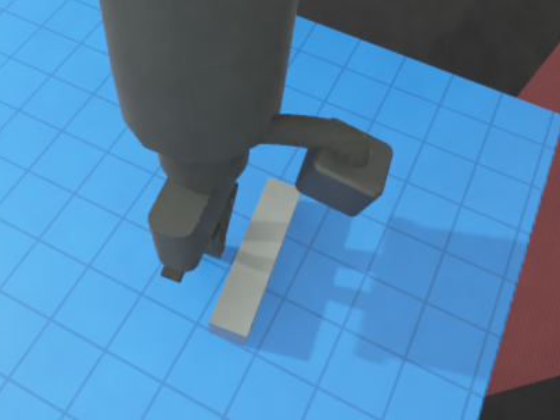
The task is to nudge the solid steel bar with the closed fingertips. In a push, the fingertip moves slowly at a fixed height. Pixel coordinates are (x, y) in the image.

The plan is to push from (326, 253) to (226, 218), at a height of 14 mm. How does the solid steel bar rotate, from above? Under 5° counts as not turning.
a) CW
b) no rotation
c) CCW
c

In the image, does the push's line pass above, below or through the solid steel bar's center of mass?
Above it

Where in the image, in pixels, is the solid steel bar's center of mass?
(257, 258)

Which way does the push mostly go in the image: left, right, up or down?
left
